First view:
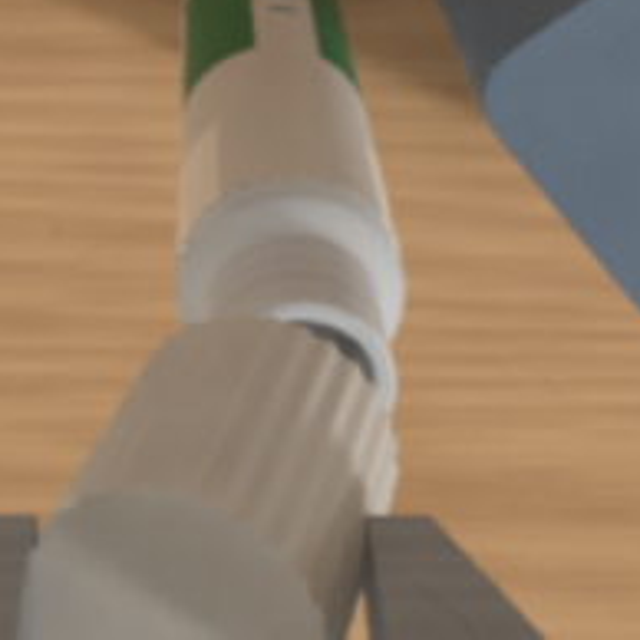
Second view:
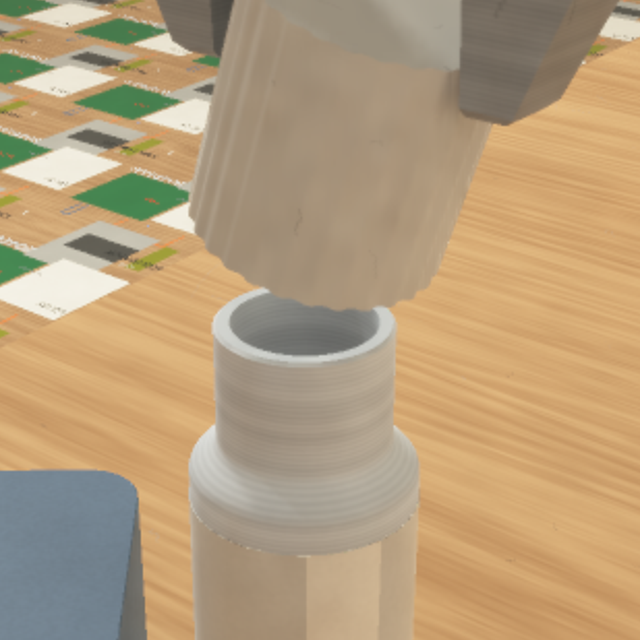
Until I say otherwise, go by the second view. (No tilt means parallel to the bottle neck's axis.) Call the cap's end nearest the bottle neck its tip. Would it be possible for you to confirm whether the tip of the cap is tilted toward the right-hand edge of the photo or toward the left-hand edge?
It is tilted toward the left-hand edge.
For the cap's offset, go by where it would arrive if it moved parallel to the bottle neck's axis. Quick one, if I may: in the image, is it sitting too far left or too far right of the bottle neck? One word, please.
right
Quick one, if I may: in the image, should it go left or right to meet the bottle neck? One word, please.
left
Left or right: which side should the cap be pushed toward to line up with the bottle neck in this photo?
left
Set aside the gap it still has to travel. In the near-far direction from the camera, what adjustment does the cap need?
Move it farther from the camera.
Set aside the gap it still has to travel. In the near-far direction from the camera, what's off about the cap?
It's too near the camera.
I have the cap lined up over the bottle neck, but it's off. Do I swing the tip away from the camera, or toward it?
Toward the camera.
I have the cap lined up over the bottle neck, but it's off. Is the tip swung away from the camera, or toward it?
Away from the camera.
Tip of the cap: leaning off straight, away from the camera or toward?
Away
